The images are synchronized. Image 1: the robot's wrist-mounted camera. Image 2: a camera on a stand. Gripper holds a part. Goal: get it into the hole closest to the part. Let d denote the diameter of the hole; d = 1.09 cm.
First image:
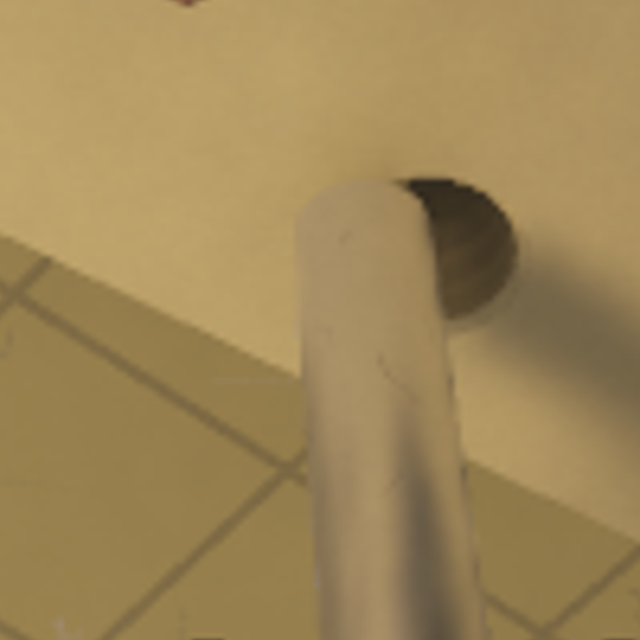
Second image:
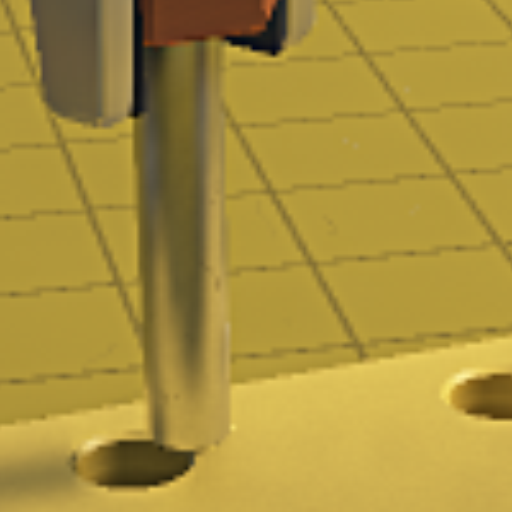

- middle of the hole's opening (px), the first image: (428, 258)
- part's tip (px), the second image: (189, 437)
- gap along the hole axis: 1.7 mm
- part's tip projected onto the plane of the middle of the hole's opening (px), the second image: (189, 453)
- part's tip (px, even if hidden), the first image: (361, 228)
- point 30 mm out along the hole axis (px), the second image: (118, 162)
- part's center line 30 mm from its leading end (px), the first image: (400, 608)
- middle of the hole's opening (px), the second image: (132, 459)

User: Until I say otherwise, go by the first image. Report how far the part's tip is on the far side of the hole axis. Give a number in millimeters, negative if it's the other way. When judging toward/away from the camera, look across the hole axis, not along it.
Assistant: -4.1

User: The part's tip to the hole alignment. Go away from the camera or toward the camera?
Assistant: away
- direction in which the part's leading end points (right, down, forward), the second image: [0.03, 0.83, 0.56]
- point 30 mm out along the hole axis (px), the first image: (479, 637)
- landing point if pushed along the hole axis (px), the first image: (359, 210)
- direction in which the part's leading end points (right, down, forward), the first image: [0.00, -0.42, 0.91]

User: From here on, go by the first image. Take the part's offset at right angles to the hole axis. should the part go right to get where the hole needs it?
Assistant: yes

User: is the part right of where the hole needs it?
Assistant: no

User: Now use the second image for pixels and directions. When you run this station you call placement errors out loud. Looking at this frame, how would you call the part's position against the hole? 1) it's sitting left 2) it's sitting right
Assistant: 2
